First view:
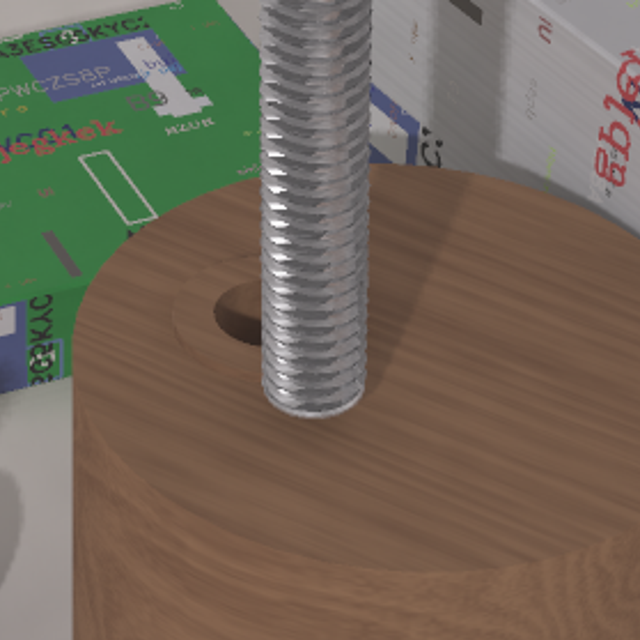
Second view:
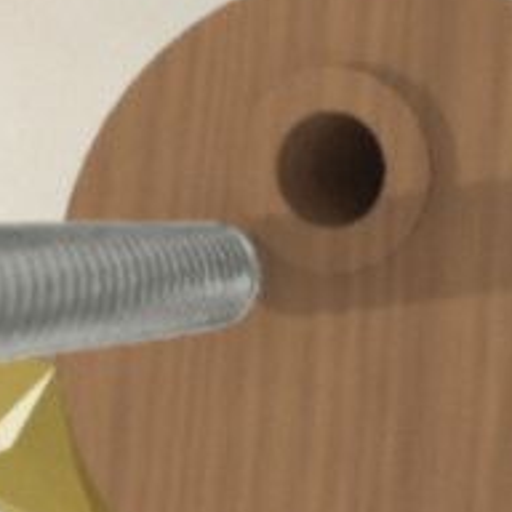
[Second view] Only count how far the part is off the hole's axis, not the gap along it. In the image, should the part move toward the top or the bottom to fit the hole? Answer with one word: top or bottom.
top

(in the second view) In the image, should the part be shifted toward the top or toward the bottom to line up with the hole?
Toward the top

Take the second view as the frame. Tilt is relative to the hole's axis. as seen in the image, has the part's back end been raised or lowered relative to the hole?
it's been raised.

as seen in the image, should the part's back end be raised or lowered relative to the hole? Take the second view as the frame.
it should be lowered.

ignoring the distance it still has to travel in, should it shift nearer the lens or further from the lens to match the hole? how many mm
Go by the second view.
nearer the lens, 14.3 mm
